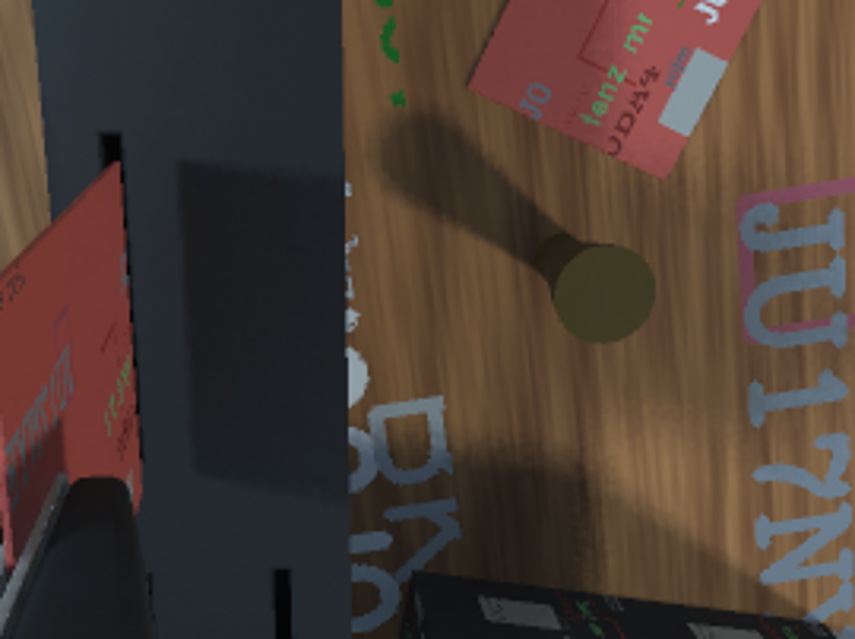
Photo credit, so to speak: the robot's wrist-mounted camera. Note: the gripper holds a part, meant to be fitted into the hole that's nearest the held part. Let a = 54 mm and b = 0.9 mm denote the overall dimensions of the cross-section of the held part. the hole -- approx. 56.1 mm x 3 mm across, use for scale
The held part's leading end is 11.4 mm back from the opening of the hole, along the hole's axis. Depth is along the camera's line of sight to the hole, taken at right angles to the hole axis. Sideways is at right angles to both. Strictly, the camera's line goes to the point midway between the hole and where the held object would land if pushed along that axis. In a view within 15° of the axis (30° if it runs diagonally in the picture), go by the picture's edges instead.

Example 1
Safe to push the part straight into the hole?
Not yet. Move the part 2.8 mm left. Then push it straight in.
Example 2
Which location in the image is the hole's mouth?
(122, 304)
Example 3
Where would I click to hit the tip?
(128, 332)
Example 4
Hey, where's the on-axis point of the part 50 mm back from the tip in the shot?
(79, 447)
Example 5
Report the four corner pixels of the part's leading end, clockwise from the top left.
(114, 170), (120, 170), (141, 483), (136, 483)
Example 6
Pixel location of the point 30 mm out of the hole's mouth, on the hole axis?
(97, 355)
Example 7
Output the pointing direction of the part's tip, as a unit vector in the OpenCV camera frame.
[-0.02, -0.27, 0.96]
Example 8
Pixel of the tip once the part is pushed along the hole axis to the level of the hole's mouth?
(136, 314)
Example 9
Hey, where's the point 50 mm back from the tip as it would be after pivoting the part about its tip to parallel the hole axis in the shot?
(80, 448)
